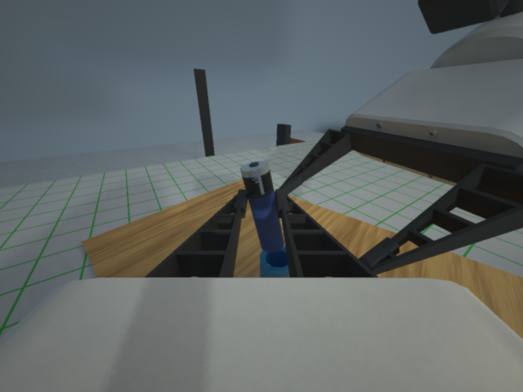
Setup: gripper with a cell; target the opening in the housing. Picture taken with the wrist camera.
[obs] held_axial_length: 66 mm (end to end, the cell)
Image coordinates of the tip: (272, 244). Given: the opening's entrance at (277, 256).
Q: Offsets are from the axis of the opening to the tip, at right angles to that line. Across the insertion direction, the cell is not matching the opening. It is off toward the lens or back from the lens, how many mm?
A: Back from the lens, 4.2 mm.
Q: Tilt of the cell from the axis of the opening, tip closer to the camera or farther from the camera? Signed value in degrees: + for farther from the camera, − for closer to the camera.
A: 1
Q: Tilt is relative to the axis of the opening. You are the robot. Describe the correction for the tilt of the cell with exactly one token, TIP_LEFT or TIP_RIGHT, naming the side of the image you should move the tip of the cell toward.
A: TIP_LEFT
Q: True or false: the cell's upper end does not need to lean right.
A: false
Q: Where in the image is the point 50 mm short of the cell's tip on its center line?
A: (259, 187)
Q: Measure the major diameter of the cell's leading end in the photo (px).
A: 24 px
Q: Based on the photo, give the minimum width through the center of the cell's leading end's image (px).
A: 16 px
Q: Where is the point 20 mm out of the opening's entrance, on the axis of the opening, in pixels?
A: (278, 235)
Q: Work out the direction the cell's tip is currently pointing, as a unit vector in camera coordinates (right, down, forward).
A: [0.20, 0.87, 0.45]
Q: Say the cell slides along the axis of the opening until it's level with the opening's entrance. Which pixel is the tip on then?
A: (272, 252)
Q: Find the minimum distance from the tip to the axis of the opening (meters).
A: 0.0059 m
